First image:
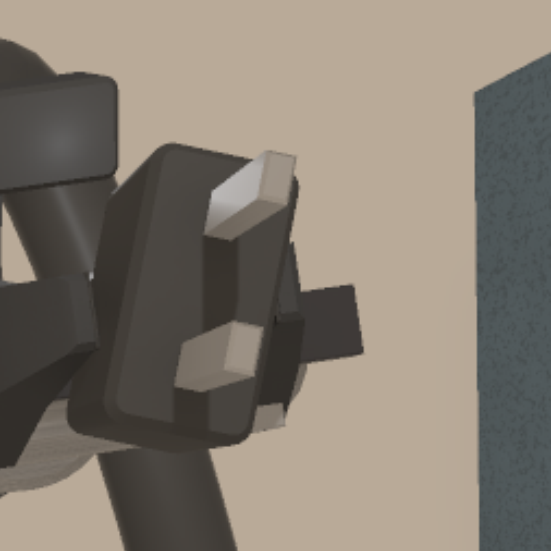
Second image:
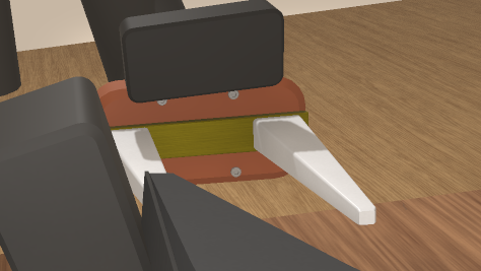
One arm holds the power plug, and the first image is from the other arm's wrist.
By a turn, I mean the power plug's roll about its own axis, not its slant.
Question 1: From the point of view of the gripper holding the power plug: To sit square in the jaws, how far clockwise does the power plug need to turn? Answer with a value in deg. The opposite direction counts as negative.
20
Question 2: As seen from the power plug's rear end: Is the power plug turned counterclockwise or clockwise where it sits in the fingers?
Counterclockwise
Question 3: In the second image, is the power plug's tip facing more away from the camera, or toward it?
Away
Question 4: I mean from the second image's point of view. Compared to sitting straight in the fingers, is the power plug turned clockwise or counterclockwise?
Counterclockwise
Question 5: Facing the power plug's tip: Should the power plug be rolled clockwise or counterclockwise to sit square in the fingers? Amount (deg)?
Counterclockwise, 20°
